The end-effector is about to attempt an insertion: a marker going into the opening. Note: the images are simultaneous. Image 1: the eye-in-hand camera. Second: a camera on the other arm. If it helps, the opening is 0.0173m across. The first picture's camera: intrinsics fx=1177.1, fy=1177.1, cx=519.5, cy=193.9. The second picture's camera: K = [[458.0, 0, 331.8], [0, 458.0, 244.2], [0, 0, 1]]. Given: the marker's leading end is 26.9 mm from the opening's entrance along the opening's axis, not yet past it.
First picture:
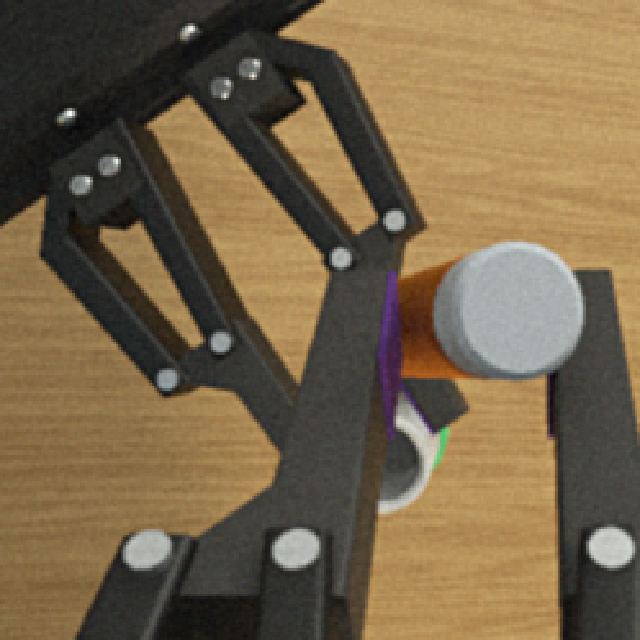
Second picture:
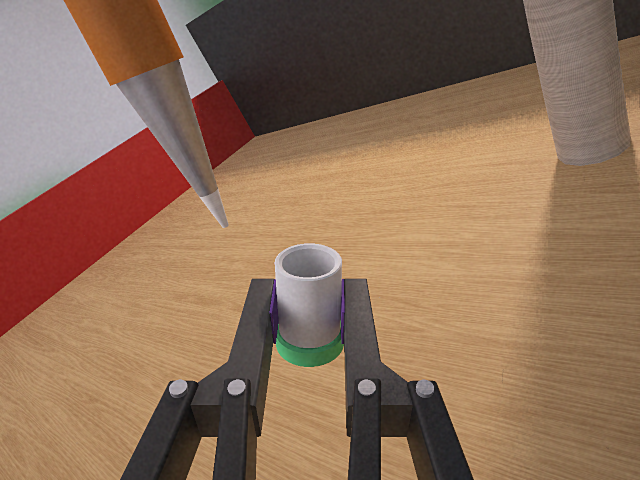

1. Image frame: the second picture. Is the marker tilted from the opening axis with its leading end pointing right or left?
right
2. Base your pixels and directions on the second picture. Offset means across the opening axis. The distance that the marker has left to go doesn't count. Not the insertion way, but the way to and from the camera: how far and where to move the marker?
23 mm farther from the camera
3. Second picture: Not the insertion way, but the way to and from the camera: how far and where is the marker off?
23 mm too close to the camera
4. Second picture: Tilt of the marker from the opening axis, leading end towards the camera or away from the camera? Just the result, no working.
towards
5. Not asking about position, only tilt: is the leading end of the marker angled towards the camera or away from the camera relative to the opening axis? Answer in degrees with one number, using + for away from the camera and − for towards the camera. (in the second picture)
-6.2
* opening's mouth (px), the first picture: (380, 463)
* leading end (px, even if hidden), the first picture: (364, 333)
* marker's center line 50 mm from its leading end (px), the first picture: (420, 325)
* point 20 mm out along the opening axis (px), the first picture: (368, 487)
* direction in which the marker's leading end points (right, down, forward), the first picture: [-0.30, 0.14, 0.94]
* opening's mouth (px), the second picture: (308, 260)
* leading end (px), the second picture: (225, 226)
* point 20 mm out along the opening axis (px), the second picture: (307, 204)
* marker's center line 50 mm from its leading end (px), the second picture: (116, 8)
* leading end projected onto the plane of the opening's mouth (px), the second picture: (236, 311)
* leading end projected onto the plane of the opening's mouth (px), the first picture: (381, 318)
